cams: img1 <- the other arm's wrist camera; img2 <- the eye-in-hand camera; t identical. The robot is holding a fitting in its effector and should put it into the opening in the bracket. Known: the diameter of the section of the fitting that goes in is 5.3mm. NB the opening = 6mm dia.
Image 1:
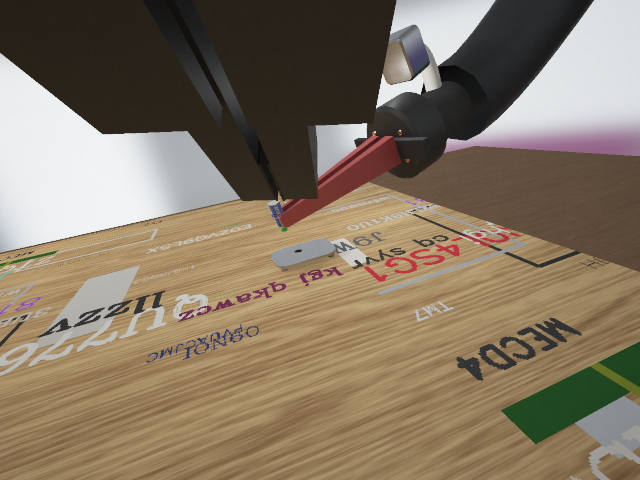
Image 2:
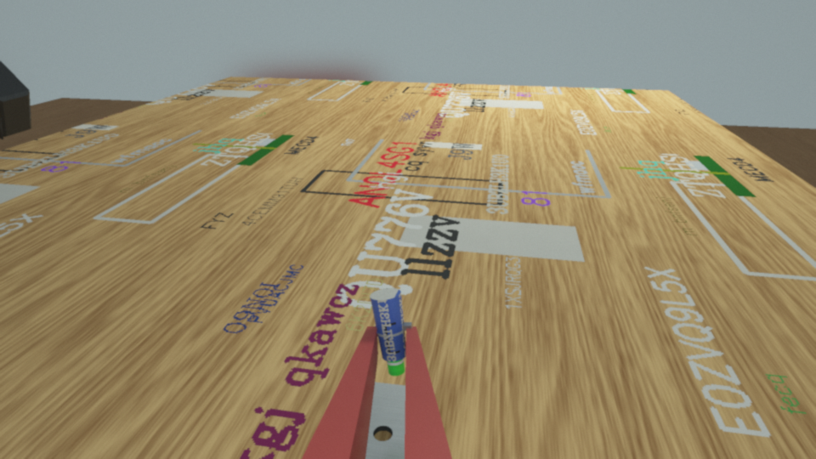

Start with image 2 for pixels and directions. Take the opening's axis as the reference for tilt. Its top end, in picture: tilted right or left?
left
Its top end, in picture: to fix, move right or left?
right
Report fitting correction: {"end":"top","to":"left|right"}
{"end":"top","to":"right"}
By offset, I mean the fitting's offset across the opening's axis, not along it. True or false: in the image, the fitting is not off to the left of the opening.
True
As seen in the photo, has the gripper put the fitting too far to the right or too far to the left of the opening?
It has put it too far to the right.
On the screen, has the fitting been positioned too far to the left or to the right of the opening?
It has been positioned too far to the right.
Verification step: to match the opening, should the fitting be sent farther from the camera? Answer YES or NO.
NO
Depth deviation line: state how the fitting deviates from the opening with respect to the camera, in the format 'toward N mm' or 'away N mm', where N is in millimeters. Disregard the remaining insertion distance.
away 5.9 mm
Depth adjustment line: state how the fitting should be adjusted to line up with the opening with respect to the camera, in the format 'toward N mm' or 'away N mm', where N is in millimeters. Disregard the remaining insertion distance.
toward 5.9 mm
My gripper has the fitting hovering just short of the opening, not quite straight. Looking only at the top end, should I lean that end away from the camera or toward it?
Toward the camera.
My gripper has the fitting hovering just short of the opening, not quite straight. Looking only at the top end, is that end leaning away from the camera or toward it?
Away from the camera.
